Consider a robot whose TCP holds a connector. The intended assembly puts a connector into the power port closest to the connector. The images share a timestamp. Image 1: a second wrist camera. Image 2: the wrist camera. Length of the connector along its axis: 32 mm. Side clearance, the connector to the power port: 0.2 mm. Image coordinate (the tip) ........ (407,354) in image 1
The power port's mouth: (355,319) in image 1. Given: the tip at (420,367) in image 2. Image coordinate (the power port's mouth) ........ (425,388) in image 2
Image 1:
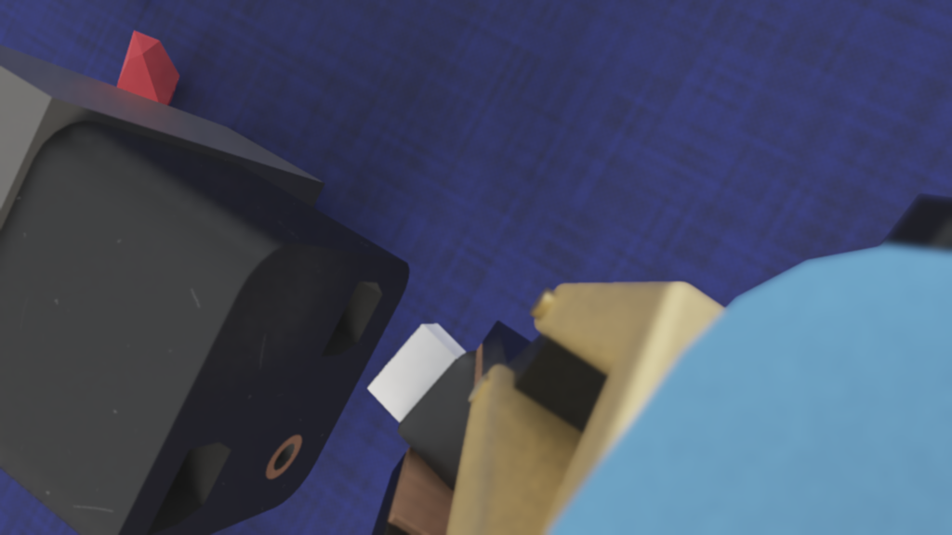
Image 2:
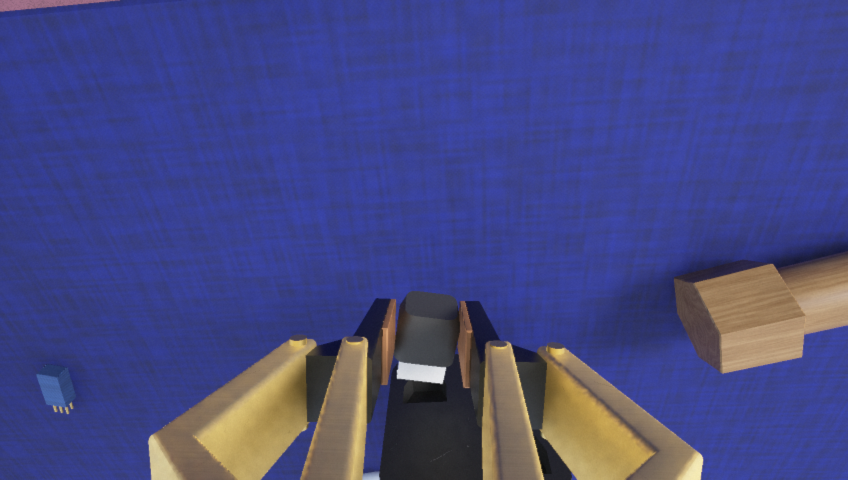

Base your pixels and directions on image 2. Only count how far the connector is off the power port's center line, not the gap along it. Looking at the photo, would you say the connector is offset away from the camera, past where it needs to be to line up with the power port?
No
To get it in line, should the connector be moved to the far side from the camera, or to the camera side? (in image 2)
To the far side from the camera, 3 mm.
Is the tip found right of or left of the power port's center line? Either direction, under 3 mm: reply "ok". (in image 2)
ok
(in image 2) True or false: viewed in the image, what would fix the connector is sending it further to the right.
True
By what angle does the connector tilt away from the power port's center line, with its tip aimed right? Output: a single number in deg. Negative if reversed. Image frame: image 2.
-13
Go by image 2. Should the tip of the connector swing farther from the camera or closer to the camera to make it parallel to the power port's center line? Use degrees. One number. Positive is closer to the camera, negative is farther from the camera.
2
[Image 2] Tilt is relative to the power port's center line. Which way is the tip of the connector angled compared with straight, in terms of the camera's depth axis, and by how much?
Away from the camera, 2°
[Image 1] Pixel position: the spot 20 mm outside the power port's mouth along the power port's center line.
(430,366)
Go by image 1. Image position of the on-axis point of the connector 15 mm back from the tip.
(457,405)
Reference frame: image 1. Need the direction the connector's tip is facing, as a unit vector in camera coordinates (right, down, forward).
[-0.70, -0.66, 0.27]
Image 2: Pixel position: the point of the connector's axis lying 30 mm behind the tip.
(430,309)
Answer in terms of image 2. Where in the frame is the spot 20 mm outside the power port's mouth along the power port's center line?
(420,353)
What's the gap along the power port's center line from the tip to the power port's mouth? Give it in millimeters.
15 mm
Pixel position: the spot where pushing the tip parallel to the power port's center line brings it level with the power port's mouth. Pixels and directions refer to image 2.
(424,393)
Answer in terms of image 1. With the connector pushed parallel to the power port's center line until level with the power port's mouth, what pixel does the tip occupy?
(350,317)
